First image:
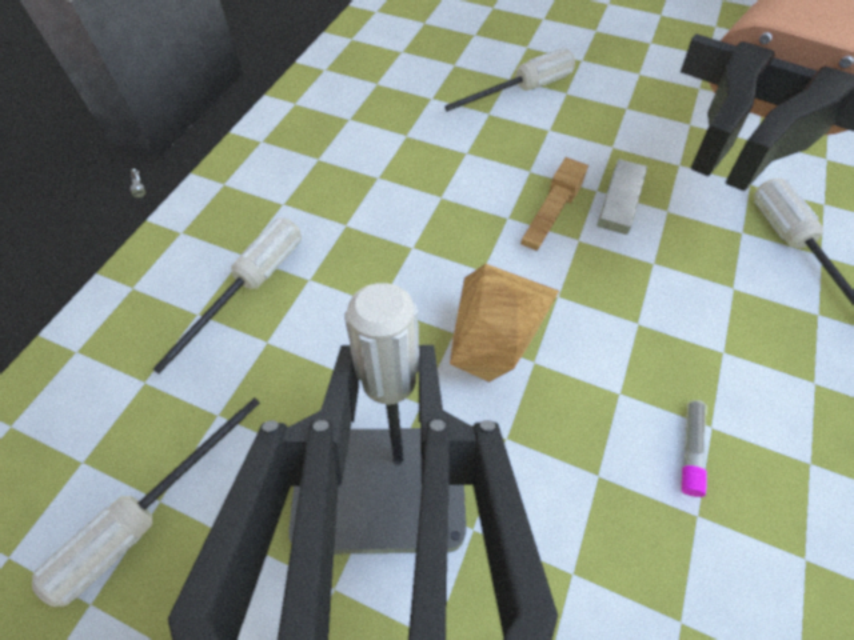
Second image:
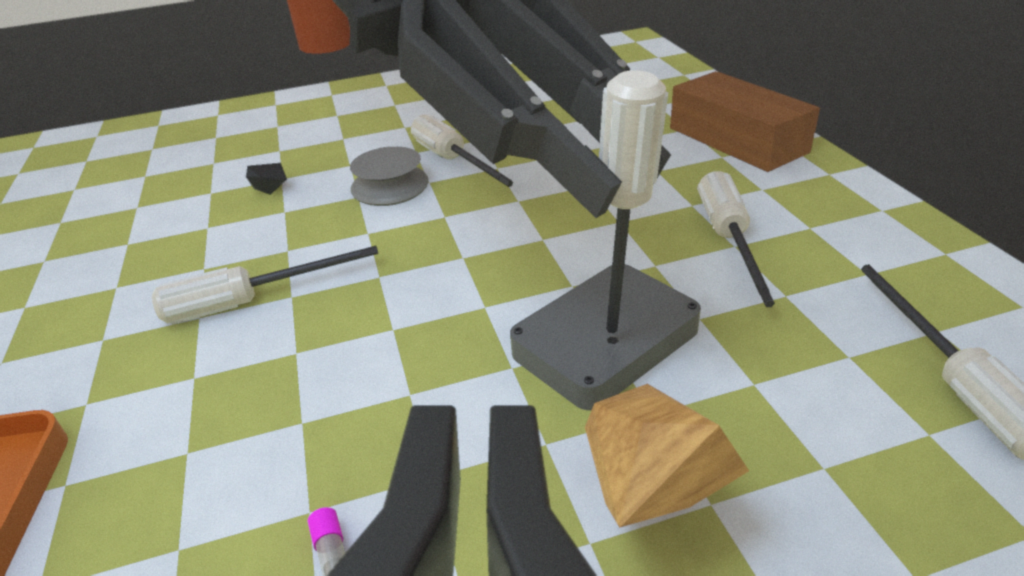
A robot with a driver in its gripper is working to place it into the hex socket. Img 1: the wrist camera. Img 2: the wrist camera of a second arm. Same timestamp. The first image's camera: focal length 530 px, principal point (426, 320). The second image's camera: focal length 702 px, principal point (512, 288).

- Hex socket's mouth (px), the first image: (397, 459)
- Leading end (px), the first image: (398, 456)
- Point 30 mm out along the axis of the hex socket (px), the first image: (394, 440)
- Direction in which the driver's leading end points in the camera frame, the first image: [0.00, 0.59, 0.81]
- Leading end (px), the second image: (611, 330)
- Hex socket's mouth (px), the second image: (612, 339)
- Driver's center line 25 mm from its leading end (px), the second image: (615, 291)
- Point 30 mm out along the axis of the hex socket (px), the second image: (613, 291)
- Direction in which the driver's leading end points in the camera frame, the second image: [0.02, 0.76, 0.65]
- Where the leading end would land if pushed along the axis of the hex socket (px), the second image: (611, 340)
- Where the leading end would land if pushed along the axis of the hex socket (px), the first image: (398, 460)

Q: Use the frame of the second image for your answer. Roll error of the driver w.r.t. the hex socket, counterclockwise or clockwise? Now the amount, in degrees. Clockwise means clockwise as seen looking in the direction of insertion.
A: Unclear from this view: probably between 23 degrees clockwise and 6 degrees counterclockwise. I'd look again from closer, or from another side.

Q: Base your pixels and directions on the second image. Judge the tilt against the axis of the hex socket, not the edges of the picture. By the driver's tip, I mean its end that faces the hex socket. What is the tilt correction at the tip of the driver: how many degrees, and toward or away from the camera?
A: 3° toward the camera

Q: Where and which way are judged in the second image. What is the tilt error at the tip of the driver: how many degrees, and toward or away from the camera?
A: 3° away from the camera

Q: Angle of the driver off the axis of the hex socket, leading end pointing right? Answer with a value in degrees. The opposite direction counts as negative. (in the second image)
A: -3

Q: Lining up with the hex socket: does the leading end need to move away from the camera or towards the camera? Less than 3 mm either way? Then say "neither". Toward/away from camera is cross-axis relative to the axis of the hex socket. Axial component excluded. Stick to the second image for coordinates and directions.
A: neither
